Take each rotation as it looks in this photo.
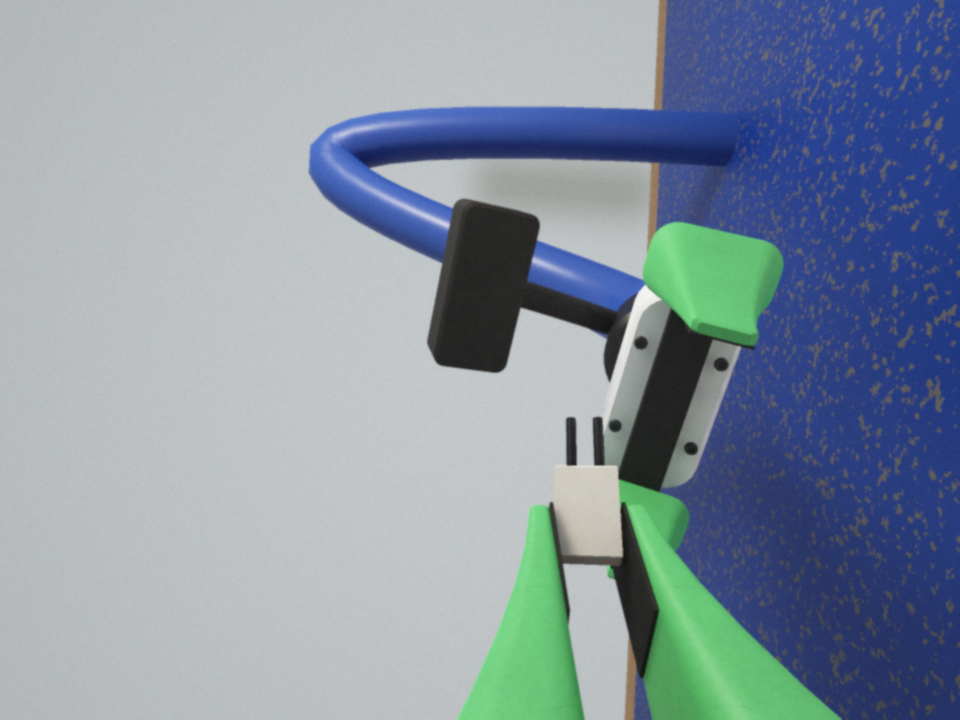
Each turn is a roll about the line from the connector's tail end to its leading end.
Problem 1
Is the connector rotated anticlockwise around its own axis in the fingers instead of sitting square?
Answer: yes
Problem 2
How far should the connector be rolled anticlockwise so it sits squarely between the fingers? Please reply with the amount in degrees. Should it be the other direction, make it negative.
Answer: -9
